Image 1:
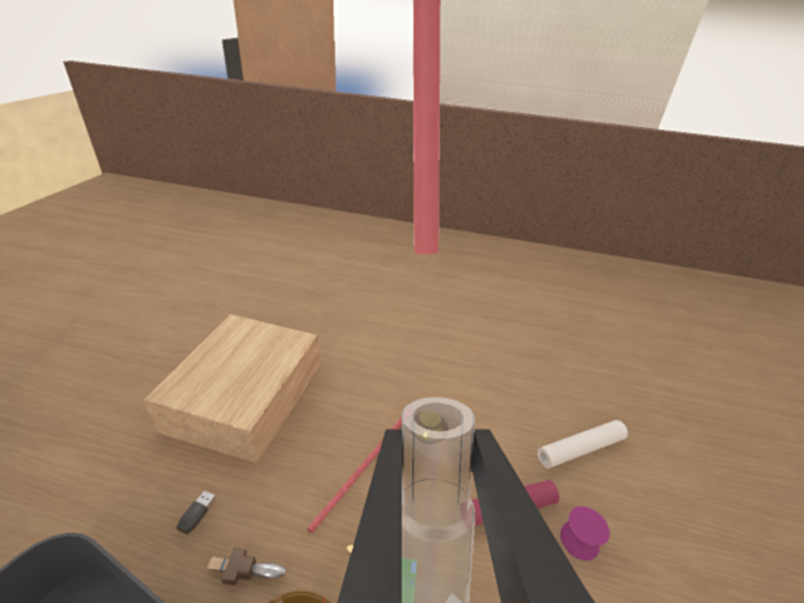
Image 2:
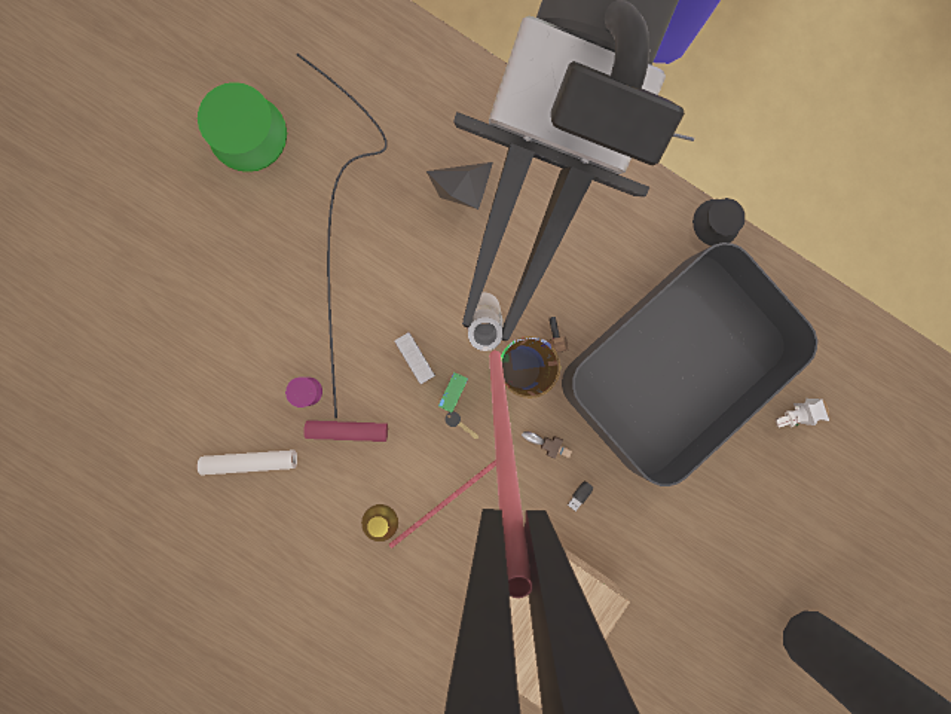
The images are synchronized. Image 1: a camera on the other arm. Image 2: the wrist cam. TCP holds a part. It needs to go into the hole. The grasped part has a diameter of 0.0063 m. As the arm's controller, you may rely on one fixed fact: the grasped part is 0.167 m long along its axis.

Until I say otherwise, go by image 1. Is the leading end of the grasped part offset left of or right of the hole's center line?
Left

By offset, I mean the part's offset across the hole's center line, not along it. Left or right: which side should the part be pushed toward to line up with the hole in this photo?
right

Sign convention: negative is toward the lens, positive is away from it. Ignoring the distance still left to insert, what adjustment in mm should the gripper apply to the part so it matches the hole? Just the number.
1.6

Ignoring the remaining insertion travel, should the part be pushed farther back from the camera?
Yes.

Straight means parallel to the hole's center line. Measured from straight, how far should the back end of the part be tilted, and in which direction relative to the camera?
2°, toward the camera

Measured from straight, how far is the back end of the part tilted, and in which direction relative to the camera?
2°, away from the camera

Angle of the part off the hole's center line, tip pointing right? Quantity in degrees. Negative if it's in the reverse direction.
1
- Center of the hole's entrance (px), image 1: x=438, y=416
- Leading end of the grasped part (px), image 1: x=426, y=252
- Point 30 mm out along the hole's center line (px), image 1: x=440, y=322
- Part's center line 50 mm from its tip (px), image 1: x=426, y=35
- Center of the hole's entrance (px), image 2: x=485, y=334
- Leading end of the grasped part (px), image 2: x=495, y=356
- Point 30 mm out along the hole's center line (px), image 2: x=486, y=346
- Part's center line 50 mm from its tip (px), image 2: x=498, y=391
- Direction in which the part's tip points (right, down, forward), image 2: [0.01, -0.31, 0.95]
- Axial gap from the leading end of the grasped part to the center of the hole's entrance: 5.01 cm
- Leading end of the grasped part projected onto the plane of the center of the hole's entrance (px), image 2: x=492, y=334
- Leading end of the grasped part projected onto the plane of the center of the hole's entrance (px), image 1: x=423, y=418

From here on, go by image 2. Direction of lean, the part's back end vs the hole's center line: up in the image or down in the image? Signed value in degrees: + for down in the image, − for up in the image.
3

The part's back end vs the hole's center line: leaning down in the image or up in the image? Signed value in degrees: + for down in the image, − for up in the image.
3
